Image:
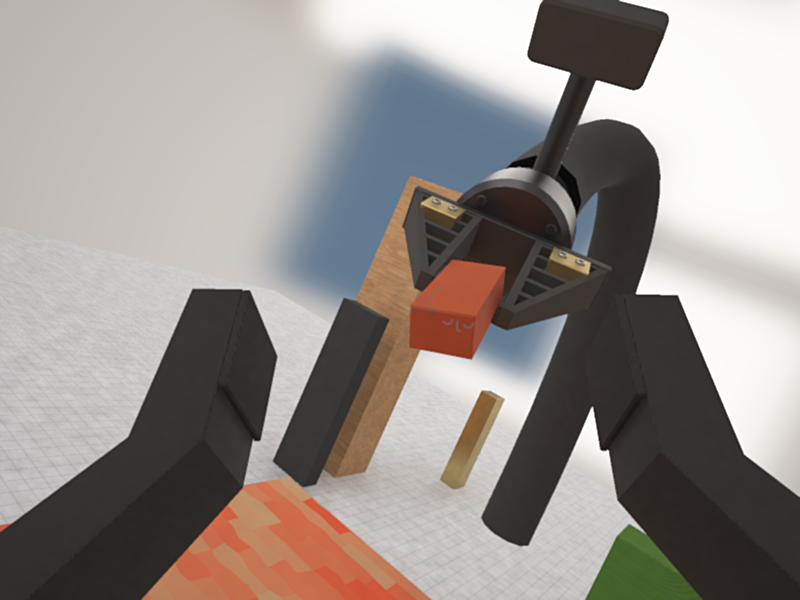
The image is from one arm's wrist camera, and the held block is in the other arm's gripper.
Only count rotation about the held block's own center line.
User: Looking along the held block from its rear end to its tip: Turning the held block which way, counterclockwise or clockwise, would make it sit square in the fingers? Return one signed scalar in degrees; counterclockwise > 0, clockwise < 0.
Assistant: 16
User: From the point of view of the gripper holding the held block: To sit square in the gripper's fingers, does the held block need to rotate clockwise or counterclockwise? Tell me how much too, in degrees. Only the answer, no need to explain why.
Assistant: 16° counterclockwise
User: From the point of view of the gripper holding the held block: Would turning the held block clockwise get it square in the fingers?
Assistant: No
